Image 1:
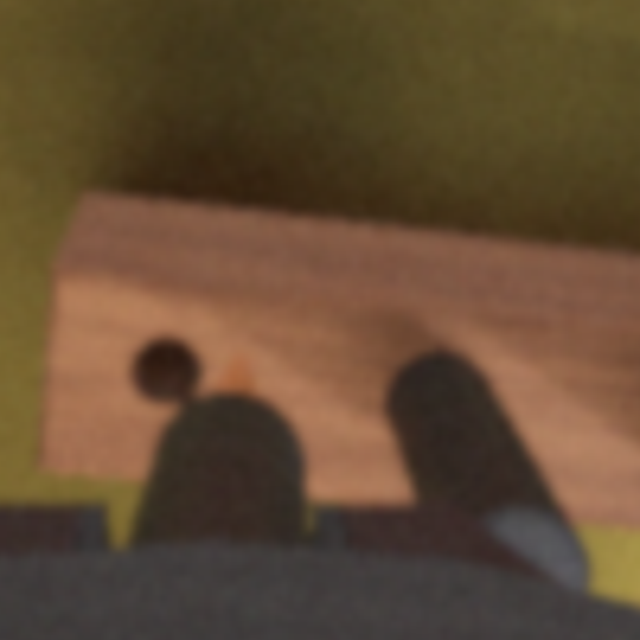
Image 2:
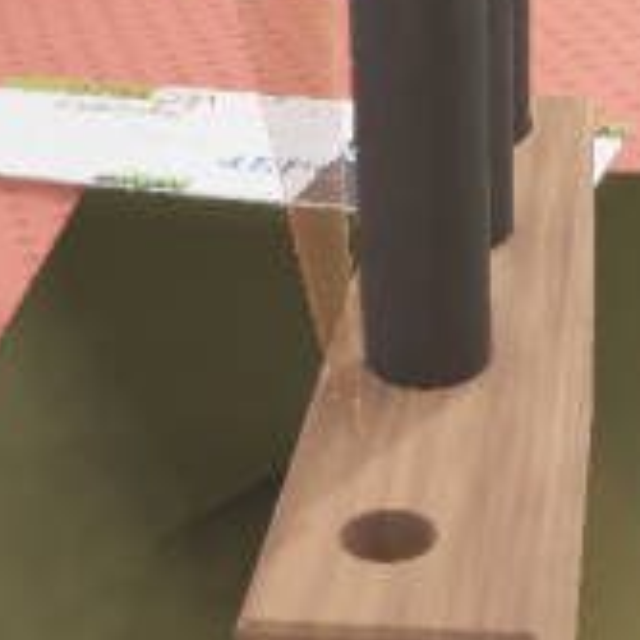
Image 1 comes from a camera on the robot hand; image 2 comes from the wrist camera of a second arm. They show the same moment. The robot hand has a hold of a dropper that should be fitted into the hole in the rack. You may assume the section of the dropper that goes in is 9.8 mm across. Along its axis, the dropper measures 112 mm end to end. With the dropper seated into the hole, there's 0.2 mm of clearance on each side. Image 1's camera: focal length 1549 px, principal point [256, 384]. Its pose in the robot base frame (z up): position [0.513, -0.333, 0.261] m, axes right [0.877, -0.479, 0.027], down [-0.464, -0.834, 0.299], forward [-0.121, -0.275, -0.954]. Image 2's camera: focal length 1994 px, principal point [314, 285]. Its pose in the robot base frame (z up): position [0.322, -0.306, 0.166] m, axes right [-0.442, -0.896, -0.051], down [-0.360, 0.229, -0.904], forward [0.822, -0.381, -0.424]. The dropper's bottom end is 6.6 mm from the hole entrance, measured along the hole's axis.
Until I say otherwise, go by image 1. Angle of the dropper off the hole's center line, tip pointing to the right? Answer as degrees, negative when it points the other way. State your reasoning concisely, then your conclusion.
Tip at [240, 359]
50 mm back along its center line: [230, 456]
If it were straight, that would be at [248, 498]
The difference has a component of 19.3 px to the left
At about 9.78 px/mm, that's 19.3 / 9.78 = 2.0 mm
Its rear end leans asin(2.0 / 50) = 2° that way, so its tip points to the right
So: 2
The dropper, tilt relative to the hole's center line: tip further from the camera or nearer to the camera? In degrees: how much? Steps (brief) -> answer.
If it were straight, the dropper would be seen about 17° from end-on
It's seen about 11° from end-on
Its rear end leans 17 - 11 = 6° nearer to the camera, so its tip points further from the camera
So: Further, 6 degrees
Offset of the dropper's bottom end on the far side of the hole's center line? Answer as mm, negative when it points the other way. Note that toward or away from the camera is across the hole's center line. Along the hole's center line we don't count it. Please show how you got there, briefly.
Image 1: tip at [240, 359], hole at [166, 372]
Image 2: tip at [352, 431], hole at [388, 535]
Let g be the gap along the axis, d the offset away from image 1's camera, and s the offset to the right in image 1
s ≈ 9.9 mm
In image 1 it looks -2.6 mm out along the axis: 0.29 g + 0.95 d - 0.08 s = -2.6
In image 2 it looks 11.0 mm out along the axis: 0.85 g - 0.03 d + 0.53 s = 11.0
Solving: g = 6.6 mm, d = -3.9 mm
So: -3.9
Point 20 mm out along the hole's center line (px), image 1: [161, 418]
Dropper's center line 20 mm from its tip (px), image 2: [325, 264]
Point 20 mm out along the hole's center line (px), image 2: [380, 362]
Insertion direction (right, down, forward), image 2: [0.05, 0.90, 0.42]
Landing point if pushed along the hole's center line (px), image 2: [354, 485]
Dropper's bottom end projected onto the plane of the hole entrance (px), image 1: [239, 346]
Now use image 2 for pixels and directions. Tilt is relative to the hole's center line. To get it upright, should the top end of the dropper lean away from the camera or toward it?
away
